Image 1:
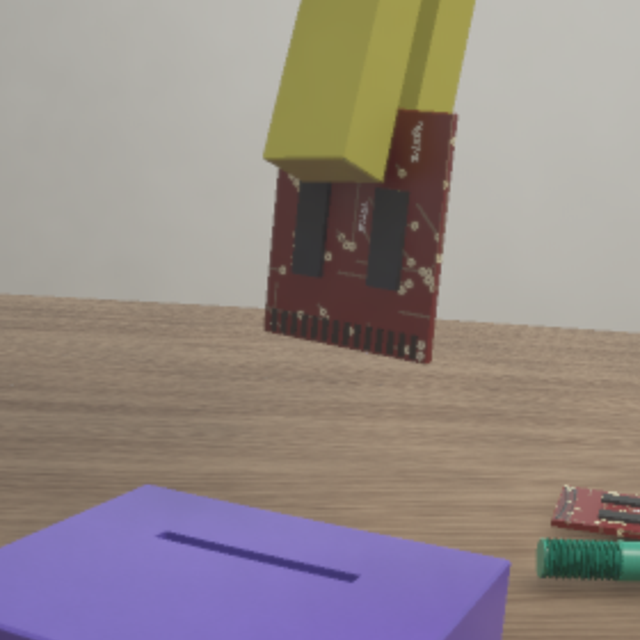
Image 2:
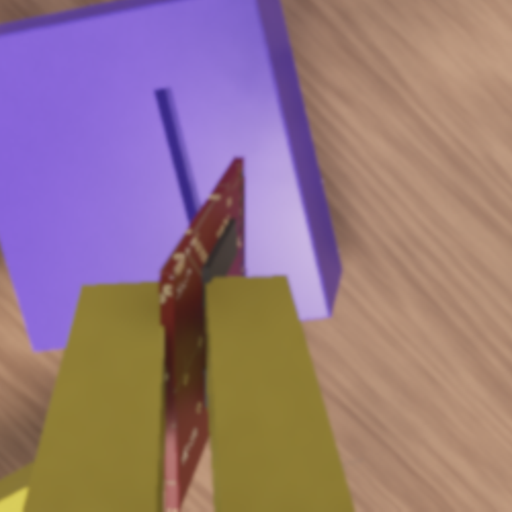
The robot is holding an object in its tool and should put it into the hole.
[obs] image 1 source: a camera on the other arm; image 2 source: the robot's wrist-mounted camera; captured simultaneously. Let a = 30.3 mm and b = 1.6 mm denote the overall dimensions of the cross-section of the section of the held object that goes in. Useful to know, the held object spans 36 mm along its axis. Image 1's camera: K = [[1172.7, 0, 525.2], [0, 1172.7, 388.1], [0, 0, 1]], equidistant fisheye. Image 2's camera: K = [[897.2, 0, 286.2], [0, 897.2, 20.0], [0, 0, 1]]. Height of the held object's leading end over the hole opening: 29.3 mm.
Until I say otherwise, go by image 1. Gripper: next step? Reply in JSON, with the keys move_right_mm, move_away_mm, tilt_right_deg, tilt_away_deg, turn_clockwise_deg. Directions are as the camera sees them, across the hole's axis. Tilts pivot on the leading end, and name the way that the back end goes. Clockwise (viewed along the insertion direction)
{"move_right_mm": -10.9, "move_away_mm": -14.2, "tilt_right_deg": 0, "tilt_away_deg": 0, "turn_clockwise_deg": -13}

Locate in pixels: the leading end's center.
[343, 347]

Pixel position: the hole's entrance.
[254, 556]

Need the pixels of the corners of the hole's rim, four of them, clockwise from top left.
[153, 536], [165, 530], [361, 575], [352, 583]

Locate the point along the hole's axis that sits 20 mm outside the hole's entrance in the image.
[262, 422]

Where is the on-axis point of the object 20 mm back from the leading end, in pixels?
[356, 215]

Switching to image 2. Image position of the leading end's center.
[241, 250]

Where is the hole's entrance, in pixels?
[183, 170]

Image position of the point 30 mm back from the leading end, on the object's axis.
[184, 364]

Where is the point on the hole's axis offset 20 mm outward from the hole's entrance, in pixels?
[148, 214]

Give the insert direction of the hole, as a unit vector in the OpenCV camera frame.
[0.18, -0.21, 0.96]

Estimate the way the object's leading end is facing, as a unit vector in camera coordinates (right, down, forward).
[0.18, -0.21, 0.96]

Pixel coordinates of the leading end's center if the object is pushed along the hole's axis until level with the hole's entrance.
[277, 178]

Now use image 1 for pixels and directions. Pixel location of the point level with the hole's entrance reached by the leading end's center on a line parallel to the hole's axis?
[328, 530]
